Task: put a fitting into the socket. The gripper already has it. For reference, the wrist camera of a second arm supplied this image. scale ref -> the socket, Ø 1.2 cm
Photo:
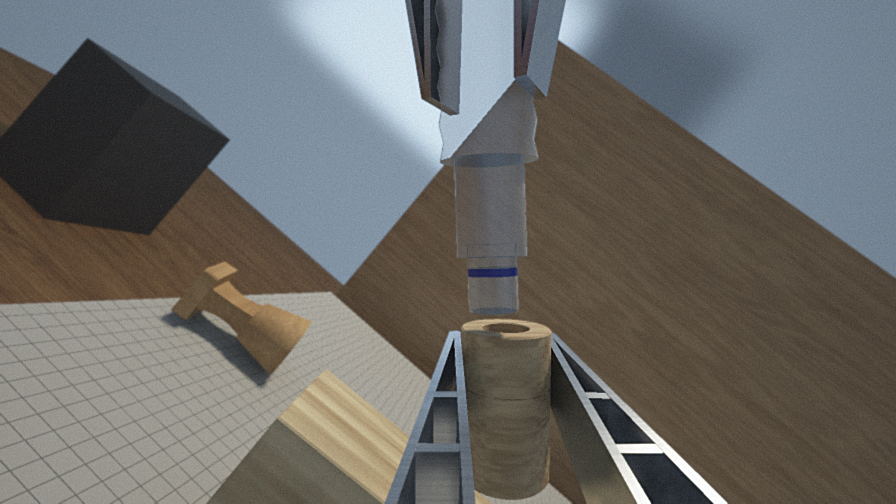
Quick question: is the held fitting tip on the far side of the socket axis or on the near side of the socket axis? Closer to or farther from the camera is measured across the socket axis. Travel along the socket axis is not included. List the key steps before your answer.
Tip at (493, 310), socket at (505, 327)
Gap along the axis ≈ 5.3 mm
Pushed straight in, it lands at (493, 332)
Its miss has a component of 5.9 px to the near side
Scale that way ≈ 0.87 px/mm
Offset = 5.9 / 0.87 = 6.8 mm
Answer: Near side

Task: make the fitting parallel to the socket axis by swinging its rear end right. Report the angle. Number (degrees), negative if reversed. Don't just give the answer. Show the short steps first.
Tip at (493, 310)
50 mm back along its center line: (486, 101)
If it were straight, that would be at (496, 100)
The difference has a component of 9.8 px left
At about 4.24 px/mm, that's 9.8 / 4.24 = 2.3 mm
Its rear end leans asin(2.3 / 50) = 3° that way, so its tip points right
Answer: 3

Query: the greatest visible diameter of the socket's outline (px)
48 px

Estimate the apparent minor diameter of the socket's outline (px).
10 px

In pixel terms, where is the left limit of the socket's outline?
(481, 326)

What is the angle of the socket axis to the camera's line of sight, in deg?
78°

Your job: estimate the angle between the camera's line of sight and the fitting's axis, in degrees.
81°
